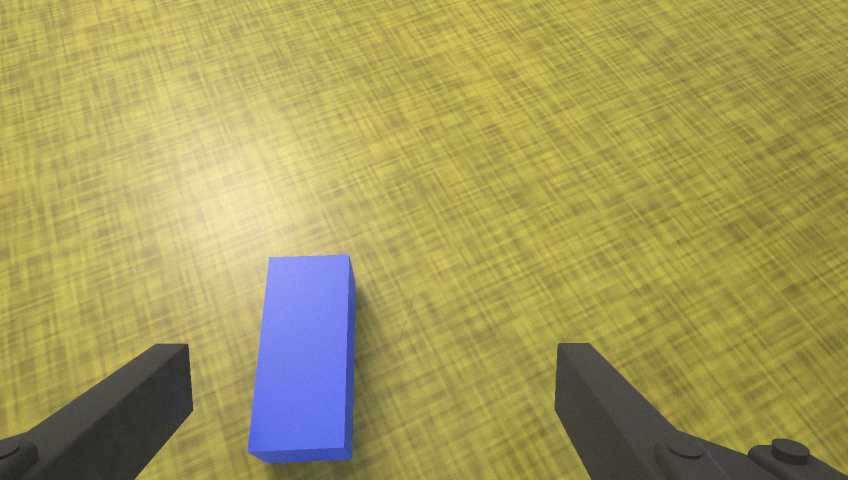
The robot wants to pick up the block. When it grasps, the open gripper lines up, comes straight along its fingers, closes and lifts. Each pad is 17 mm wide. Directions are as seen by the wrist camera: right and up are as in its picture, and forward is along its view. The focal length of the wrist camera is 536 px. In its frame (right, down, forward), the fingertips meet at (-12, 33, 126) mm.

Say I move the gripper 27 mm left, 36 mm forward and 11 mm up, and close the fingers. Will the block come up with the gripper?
Yes

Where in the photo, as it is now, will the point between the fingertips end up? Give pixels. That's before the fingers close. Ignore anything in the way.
(297, 309)

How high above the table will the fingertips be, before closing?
10 mm

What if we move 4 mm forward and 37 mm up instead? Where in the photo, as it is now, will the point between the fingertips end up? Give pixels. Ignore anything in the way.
(375, 221)
